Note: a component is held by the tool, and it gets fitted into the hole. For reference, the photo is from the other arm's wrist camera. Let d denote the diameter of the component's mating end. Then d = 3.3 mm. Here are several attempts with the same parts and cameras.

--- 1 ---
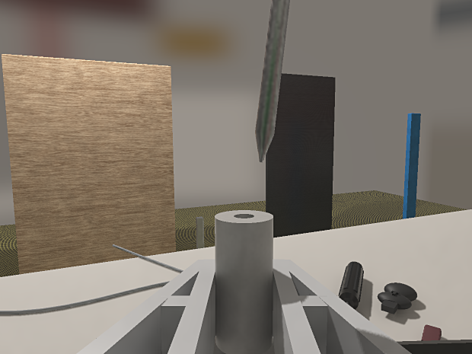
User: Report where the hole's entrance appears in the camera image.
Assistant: [244, 216]

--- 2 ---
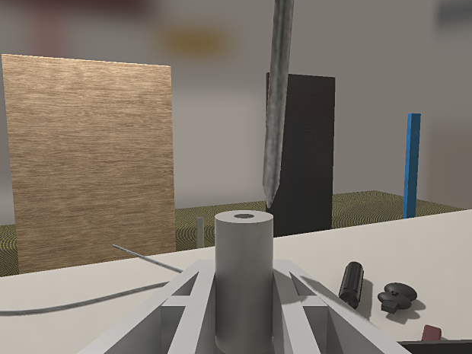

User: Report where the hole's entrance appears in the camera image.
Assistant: [244, 216]

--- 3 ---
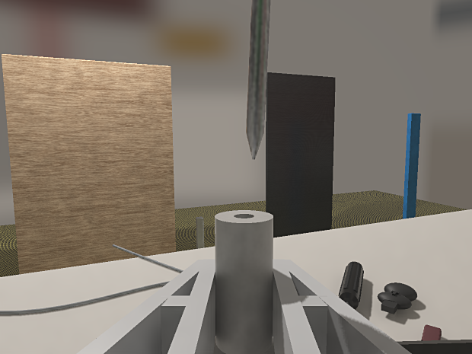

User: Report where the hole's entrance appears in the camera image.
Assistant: [244, 216]

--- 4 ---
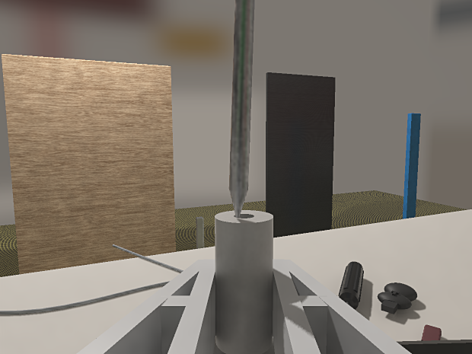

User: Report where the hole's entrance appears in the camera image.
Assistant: [244, 216]

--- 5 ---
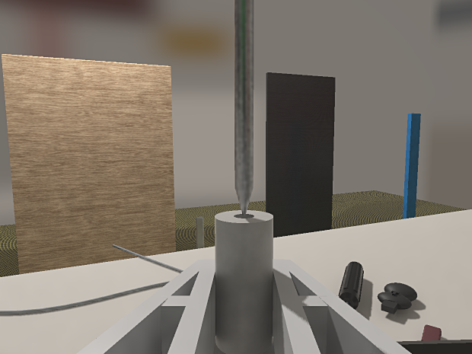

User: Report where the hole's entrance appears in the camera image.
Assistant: [244, 216]

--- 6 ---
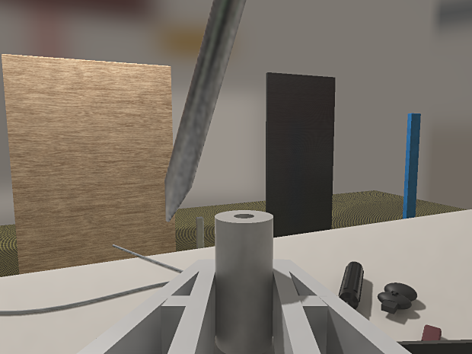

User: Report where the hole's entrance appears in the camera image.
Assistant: [244, 216]

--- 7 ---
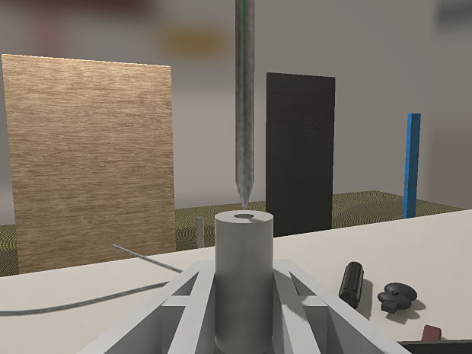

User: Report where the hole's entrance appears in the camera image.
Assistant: [244, 216]

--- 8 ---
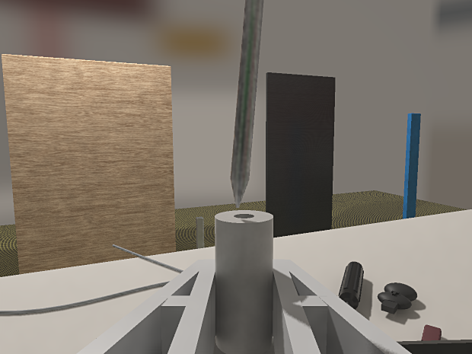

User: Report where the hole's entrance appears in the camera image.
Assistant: [244, 216]
